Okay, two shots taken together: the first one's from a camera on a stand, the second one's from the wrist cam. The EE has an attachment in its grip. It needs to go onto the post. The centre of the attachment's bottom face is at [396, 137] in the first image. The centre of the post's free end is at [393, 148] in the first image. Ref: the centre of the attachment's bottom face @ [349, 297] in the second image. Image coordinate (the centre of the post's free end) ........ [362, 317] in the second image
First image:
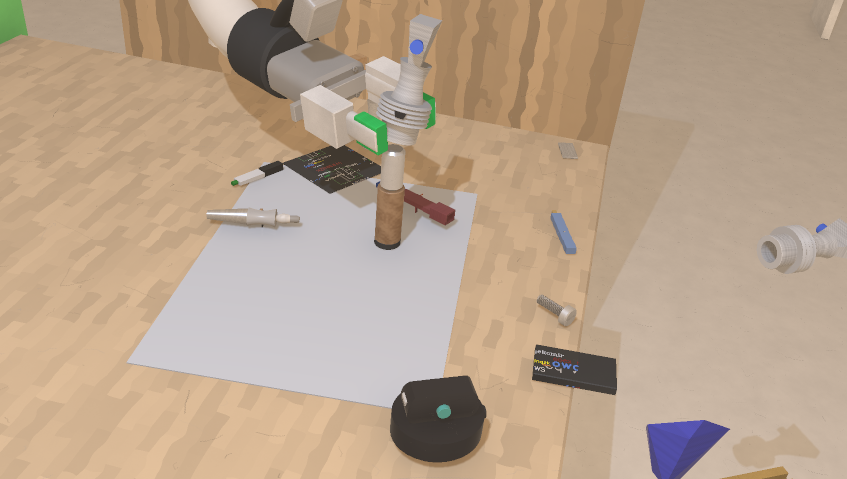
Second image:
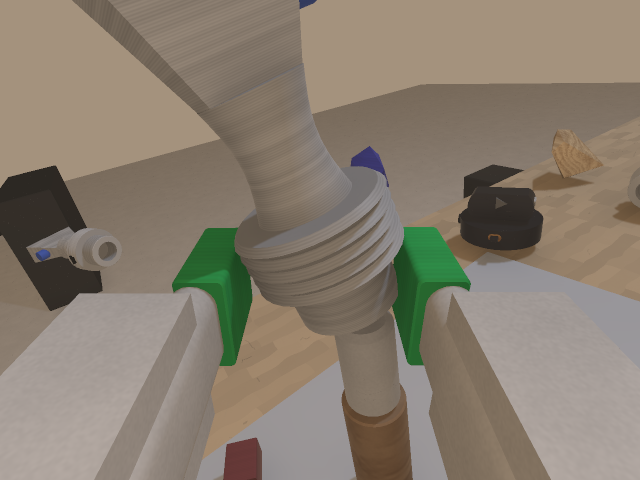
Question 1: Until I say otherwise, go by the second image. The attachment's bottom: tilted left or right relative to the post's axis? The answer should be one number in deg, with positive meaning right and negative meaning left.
+14
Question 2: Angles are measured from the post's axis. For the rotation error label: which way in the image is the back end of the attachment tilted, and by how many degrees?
Left, 14°
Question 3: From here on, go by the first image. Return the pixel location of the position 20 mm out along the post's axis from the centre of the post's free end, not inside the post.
[395, 124]
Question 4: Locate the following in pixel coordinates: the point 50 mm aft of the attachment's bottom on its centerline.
[412, 75]
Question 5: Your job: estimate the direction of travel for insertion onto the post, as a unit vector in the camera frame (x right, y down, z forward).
[-0.08, 0.83, 0.56]
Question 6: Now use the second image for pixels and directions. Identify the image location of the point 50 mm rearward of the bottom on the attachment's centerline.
[271, 133]
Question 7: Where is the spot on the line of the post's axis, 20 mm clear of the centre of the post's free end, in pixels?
[354, 260]
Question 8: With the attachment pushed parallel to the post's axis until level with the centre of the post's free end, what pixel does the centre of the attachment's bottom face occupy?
[352, 318]
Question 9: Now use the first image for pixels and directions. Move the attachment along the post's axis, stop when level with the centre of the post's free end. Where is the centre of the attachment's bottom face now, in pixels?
[396, 147]
